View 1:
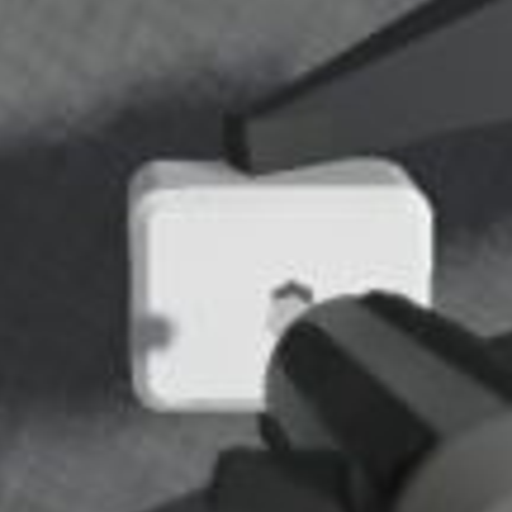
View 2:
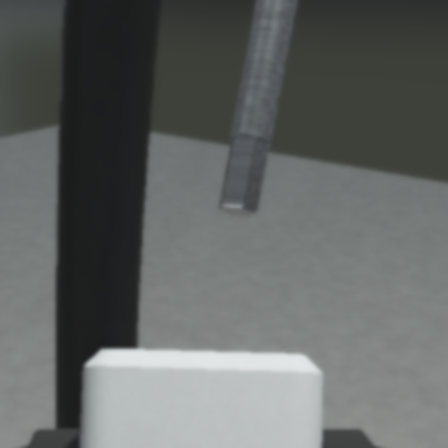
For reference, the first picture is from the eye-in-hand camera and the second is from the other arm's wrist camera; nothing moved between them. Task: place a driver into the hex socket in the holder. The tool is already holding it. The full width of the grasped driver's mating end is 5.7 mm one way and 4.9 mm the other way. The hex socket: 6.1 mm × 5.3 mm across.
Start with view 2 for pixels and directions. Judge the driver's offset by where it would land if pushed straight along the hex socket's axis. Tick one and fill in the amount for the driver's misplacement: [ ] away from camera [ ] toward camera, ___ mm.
Away from camera, 2 mm
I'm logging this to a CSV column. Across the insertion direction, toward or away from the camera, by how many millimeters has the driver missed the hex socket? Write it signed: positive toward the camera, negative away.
-2
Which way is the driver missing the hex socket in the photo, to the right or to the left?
It's missing it to the right.
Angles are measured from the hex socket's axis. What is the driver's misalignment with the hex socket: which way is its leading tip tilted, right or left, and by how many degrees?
Left, 8.9 degrees
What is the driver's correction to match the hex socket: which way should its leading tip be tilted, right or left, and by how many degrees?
Right, 8.9 degrees
